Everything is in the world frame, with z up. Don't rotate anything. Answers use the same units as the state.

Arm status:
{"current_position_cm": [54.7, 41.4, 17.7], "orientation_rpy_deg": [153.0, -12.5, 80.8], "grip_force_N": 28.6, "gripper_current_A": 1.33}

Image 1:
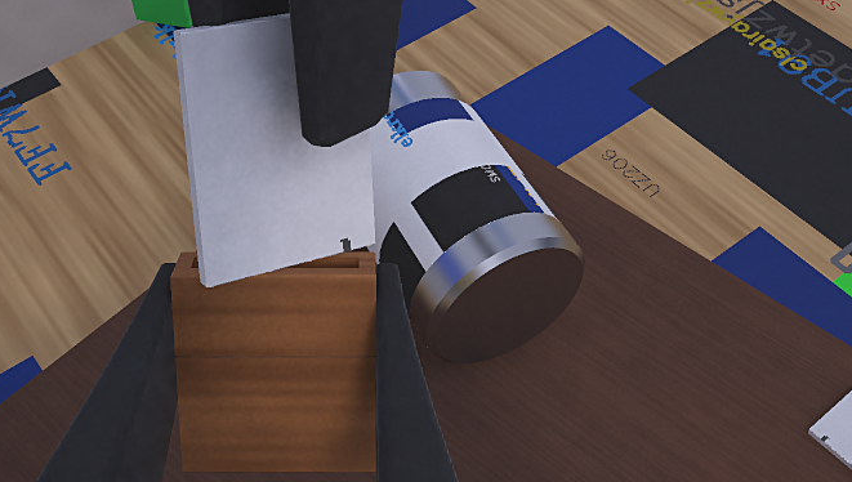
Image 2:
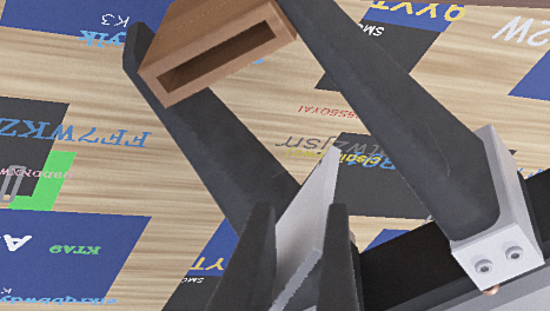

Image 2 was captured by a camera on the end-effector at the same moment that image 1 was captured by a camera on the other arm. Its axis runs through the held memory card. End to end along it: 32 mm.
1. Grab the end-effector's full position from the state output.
[54.7, 41.4, 17.7]
